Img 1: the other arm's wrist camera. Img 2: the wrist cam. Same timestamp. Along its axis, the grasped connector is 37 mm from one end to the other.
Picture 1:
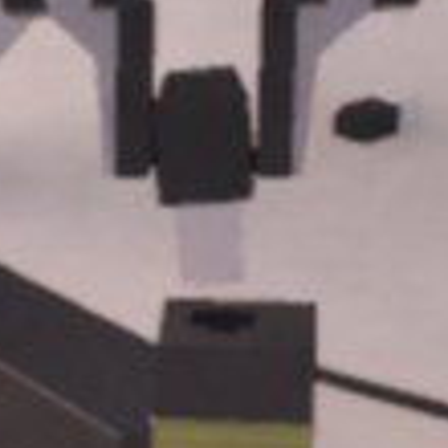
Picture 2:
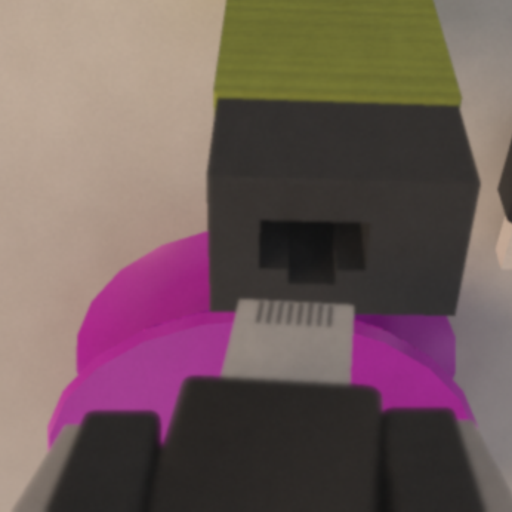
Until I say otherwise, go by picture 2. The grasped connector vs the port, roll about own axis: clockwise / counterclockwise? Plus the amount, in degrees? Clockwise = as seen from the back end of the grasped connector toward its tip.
Counterclockwise, 1.8 degrees
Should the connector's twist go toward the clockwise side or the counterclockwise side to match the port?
clockwise
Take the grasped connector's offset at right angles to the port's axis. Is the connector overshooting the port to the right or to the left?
left
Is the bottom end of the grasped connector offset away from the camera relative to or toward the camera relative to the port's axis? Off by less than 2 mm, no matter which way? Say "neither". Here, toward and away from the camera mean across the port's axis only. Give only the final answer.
Away
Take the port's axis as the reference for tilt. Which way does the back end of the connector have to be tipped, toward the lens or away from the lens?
Away from the lens
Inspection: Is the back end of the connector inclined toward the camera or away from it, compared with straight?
The back end is inclined 8.9° toward the camera.
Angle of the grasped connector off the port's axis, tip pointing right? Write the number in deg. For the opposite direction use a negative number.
+4.9
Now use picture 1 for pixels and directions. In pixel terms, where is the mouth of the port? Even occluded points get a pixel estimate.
(222, 318)
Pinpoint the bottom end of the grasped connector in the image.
(212, 277)
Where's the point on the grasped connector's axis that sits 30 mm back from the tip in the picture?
(201, 112)
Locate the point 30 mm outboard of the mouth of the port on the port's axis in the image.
(226, 167)
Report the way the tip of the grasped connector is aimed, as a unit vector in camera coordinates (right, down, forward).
[0.13, 0.92, 0.37]
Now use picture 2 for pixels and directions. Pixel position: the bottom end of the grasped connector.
(296, 327)
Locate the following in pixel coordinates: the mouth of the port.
(313, 245)
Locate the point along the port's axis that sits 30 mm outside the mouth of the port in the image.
(320, 485)
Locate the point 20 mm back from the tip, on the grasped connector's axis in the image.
(275, 476)
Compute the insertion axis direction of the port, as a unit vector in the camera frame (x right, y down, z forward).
[-0.04, -0.58, 0.82]
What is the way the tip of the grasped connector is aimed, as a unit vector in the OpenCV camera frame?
[0.05, -0.44, 0.90]
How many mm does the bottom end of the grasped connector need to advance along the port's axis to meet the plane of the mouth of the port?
9.8 mm
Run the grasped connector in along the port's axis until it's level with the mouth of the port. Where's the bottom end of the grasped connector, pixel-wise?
(296, 263)
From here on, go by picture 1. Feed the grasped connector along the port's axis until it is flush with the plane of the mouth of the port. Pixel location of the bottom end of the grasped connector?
(211, 324)
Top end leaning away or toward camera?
away
